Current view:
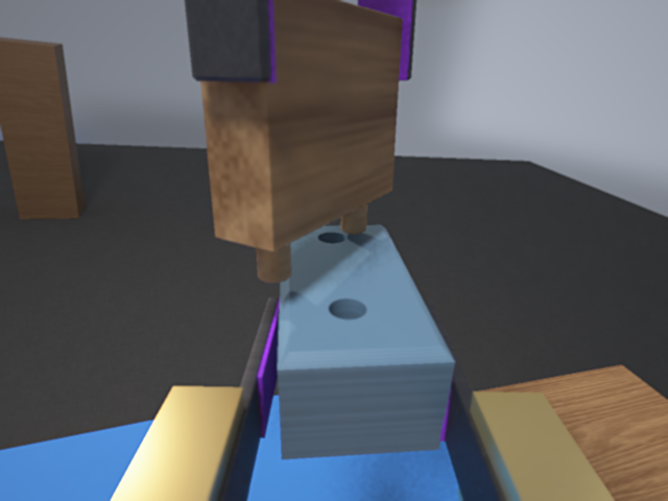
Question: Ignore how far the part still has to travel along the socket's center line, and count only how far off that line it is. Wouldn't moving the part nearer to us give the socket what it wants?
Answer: Yes
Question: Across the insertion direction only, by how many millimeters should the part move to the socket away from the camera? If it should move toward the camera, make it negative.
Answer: -5.6 mm
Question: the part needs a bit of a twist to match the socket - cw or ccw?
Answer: ccw
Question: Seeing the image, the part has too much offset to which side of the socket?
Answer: The left
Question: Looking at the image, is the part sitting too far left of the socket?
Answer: Yes
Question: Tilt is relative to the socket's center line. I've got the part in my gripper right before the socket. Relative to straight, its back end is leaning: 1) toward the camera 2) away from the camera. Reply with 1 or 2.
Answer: 2
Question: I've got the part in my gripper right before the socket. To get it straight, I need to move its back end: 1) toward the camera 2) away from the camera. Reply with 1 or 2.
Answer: 1
